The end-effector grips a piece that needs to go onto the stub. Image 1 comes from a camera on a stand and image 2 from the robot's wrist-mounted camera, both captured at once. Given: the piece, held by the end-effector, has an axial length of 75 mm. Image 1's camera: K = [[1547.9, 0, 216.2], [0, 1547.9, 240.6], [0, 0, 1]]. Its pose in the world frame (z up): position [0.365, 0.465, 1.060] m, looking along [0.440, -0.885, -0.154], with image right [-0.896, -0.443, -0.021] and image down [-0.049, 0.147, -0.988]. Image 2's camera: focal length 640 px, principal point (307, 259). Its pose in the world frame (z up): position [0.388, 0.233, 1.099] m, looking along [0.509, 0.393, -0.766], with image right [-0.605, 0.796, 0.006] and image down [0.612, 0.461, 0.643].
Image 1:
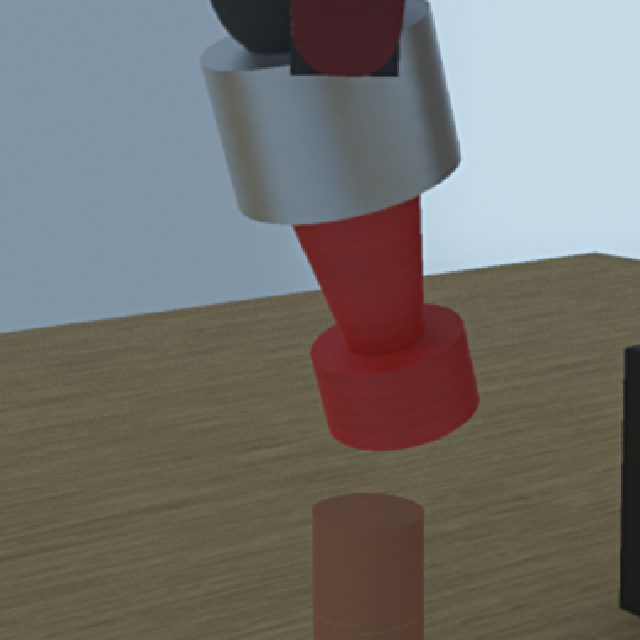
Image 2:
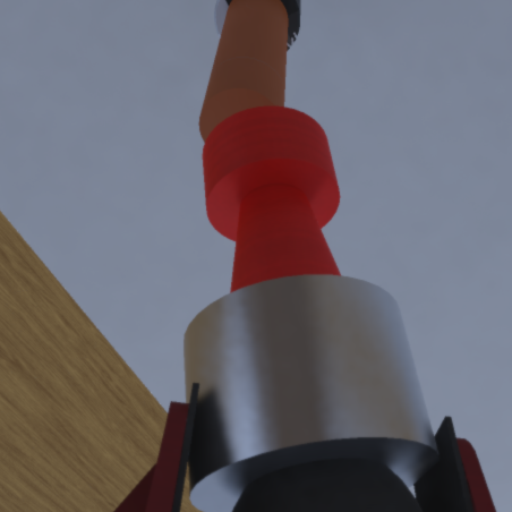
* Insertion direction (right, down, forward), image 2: [-0.01, -0.64, 0.77]
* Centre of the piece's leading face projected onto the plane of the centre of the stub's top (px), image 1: (404, 521)
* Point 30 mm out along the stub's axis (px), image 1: (366, 310)
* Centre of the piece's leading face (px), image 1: (403, 412)
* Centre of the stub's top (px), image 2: (241, 127)
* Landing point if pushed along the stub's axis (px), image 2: (269, 110)
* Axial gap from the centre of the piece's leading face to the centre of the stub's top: 16.1 mm
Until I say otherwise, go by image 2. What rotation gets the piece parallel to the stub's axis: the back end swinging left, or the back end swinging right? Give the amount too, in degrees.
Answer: Left, 10°
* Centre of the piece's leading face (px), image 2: (265, 153)
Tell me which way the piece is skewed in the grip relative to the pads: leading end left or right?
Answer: Left
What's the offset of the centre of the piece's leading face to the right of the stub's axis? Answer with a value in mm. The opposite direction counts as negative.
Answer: +5.0
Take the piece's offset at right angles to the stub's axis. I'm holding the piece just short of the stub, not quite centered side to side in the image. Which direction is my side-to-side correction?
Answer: Leftward.
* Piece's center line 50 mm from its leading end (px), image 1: (325, 80)
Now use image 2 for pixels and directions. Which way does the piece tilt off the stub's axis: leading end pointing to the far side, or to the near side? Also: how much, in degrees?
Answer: Near side, 14°
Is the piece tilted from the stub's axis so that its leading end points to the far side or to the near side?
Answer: Near side
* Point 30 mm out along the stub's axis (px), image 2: (227, 218)
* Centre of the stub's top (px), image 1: (367, 510)
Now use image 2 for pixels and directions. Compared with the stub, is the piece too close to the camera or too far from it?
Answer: Too close
